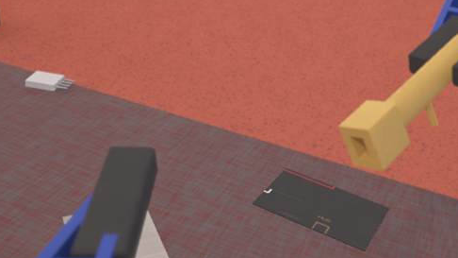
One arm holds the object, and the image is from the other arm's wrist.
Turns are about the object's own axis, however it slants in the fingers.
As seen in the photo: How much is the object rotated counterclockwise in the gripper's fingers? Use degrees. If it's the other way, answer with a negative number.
15

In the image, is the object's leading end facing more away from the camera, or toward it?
toward

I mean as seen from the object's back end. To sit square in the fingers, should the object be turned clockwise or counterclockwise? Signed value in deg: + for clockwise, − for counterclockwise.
-15
